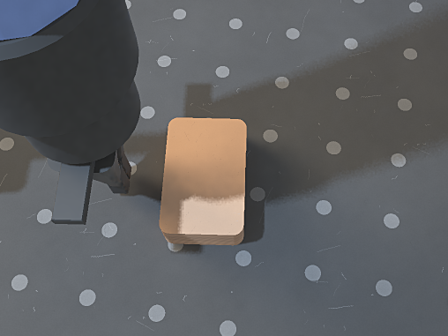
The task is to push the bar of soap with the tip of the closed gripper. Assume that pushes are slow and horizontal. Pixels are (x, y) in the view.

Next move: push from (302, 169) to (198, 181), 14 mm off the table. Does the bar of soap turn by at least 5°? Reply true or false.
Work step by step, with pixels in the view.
In the view, it goes mostly left.
The center of mass is at (205, 180).
The push's line passes through the center of mass.
Pushing left, through the center of mass, slides it with almost no turn.
Answer: false
